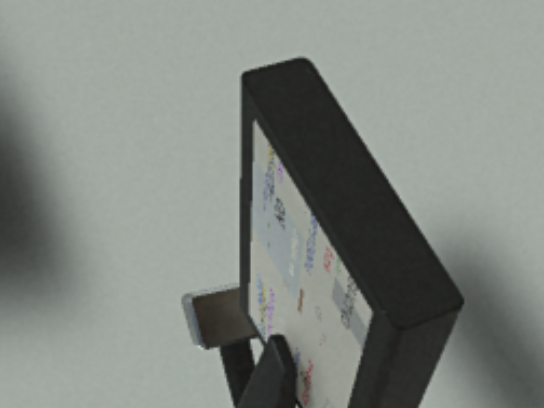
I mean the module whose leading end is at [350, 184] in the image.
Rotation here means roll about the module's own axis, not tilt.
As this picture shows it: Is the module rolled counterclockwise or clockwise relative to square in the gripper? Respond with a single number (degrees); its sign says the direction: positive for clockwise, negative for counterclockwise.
-8

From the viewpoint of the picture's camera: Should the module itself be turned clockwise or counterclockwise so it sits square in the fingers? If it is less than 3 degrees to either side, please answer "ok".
Clockwise
